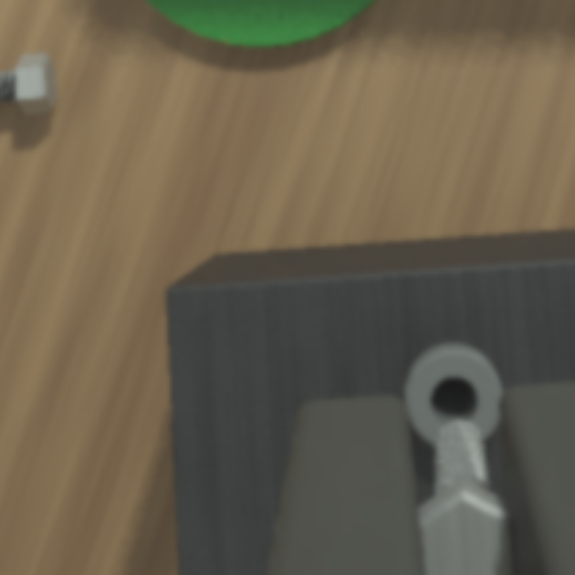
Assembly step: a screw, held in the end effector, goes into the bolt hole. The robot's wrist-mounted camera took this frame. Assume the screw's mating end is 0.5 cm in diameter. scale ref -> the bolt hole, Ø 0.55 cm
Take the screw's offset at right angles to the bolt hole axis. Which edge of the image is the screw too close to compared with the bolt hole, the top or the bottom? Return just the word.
bottom
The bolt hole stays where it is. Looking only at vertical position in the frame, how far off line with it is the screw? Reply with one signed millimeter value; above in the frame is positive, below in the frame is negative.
-3.0 mm
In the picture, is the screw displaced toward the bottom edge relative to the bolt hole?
Yes
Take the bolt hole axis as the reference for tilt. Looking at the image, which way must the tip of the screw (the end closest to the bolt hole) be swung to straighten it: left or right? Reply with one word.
left
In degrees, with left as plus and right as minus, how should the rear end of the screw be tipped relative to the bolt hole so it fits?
-2°
